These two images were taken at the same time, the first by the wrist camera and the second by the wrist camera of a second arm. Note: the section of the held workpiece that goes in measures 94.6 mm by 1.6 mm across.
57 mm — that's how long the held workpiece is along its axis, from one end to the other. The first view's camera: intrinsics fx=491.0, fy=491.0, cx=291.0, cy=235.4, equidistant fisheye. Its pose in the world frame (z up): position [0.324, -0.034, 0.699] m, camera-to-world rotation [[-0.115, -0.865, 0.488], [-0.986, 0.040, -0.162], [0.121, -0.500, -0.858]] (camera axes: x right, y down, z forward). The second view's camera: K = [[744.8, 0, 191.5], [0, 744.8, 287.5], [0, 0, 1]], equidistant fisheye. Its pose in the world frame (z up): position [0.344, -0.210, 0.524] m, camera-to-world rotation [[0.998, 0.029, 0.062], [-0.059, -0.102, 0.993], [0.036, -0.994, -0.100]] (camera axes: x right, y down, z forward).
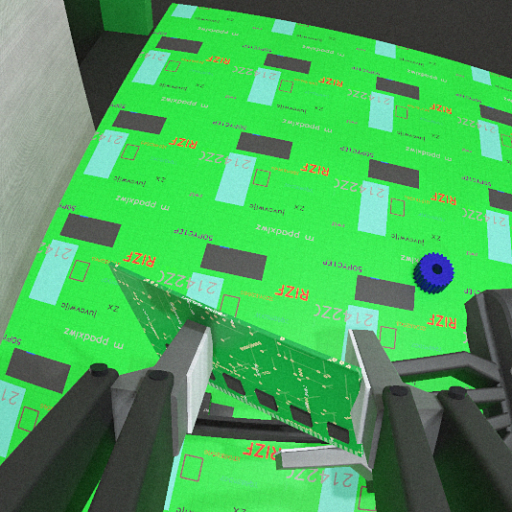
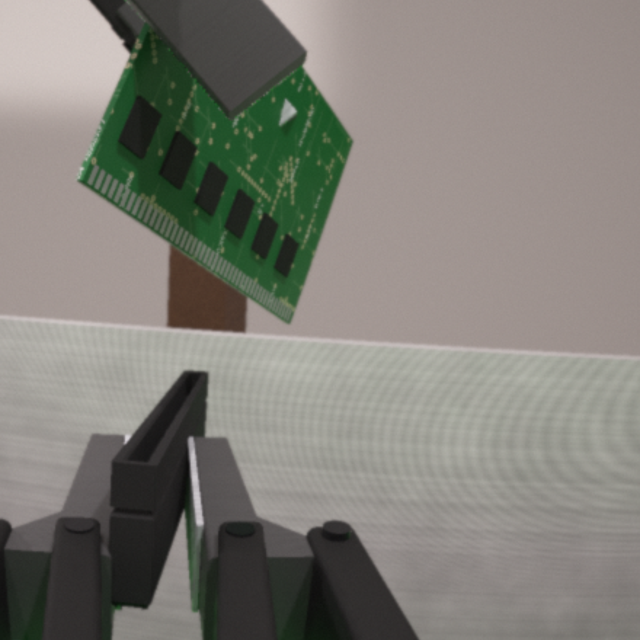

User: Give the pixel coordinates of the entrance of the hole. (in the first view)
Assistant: (278, 427)
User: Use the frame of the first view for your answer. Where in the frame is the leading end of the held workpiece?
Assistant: (250, 404)
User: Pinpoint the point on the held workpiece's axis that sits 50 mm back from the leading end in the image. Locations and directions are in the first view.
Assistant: (218, 325)
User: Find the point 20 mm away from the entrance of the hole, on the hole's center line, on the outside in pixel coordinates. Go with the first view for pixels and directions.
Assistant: (279, 420)
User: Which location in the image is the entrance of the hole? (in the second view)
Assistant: (175, 402)
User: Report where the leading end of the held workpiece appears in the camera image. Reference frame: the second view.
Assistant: (207, 268)
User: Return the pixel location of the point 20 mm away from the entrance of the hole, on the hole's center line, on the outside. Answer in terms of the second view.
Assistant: (180, 308)
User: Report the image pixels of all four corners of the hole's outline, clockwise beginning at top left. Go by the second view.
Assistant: (190, 371), (201, 372), (147, 460), (126, 458)
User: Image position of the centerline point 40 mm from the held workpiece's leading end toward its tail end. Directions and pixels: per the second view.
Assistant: (266, 111)
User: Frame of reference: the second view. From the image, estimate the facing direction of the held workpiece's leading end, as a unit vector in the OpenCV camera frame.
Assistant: [-0.35, 0.93, -0.13]
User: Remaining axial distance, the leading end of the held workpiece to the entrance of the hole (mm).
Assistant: 28.4 mm
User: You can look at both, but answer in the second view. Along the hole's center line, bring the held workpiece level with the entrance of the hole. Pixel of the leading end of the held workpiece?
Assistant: (200, 395)
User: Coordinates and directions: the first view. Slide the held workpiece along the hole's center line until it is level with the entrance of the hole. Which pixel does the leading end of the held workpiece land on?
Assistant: (252, 416)
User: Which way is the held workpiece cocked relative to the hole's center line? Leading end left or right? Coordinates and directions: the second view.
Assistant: left
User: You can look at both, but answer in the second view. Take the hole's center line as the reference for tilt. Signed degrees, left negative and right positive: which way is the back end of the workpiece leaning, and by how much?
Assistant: +17°
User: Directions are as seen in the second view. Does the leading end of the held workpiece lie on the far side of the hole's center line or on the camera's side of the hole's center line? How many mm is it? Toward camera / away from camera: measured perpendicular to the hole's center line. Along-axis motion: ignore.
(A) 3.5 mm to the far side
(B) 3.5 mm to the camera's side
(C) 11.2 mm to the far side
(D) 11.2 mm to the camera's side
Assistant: C
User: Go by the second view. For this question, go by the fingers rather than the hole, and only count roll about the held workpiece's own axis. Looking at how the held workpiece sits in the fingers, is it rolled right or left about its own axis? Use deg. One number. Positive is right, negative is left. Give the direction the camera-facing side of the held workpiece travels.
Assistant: -29
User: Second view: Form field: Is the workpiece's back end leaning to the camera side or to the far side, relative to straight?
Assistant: The back end leans 10° to the far side.
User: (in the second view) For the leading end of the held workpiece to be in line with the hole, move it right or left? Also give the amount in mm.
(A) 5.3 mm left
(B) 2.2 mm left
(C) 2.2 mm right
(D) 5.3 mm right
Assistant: A
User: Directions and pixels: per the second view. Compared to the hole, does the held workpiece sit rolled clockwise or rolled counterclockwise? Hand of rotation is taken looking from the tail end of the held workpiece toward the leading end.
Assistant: clockwise
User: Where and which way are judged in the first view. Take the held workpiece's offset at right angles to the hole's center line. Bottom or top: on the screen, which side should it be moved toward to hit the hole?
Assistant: bottom
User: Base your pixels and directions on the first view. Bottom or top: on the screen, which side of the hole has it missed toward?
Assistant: top
